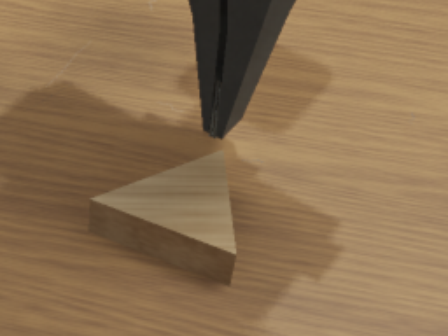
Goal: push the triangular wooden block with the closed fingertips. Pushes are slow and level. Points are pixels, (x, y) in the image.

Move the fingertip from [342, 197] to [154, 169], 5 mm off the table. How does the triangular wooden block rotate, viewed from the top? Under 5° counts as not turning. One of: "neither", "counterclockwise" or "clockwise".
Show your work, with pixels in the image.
In the image, it goes mostly left.
The center of mass is at [180, 216]. Projected to the push's height, it's at [179, 222].
The push's line passes above the center of mass.
Pushing left, above the center of mass, turns it counterclockwise.
Answer: counterclockwise
